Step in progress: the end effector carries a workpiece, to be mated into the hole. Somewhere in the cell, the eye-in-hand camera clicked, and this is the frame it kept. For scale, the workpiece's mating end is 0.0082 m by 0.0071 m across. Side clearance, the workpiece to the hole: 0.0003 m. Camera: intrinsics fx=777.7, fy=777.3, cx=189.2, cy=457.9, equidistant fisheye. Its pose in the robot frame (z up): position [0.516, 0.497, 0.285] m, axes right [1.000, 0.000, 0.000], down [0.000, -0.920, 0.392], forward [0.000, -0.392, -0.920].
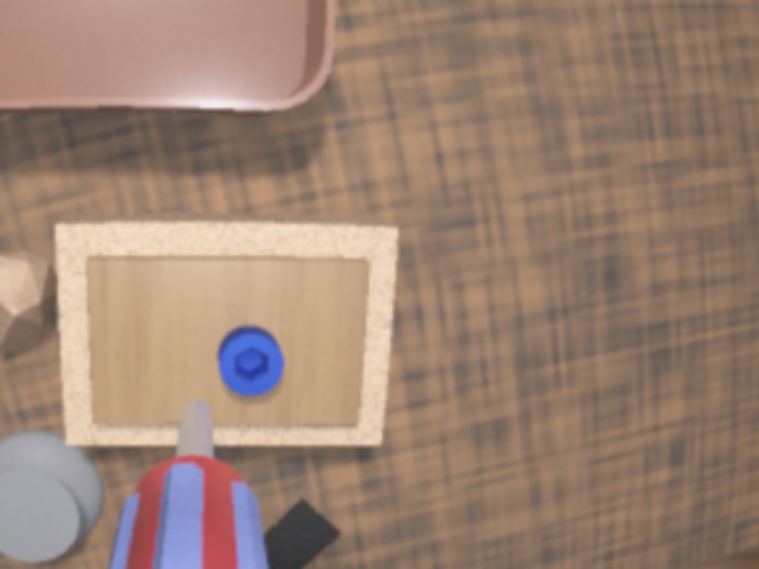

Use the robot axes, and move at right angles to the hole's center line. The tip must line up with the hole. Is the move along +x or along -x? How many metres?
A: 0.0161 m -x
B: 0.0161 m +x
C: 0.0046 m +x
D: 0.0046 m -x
B
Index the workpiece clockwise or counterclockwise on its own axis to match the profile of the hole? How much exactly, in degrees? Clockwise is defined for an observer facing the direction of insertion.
0.0°
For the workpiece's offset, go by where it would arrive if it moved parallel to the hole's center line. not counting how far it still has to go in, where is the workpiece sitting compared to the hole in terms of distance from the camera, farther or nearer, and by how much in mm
farther, 1.9 mm
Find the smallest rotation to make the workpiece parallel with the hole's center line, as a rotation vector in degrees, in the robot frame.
[2, 1, 0]
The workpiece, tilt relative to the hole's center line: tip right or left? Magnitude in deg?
0.8° right
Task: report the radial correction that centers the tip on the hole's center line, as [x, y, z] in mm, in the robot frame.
[16.1, 4.3, 0.0]
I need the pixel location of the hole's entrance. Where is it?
(251, 365)
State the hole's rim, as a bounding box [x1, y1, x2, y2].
[238, 351, 265, 379]
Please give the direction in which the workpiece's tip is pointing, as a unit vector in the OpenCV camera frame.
[0.02, -0.37, 0.93]
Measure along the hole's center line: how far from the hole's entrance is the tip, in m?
Hard to tell from this far: roughly 0.0220 to 0.0450 m. A closer look would settle it.
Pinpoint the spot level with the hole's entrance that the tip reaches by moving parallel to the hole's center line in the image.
(195, 379)
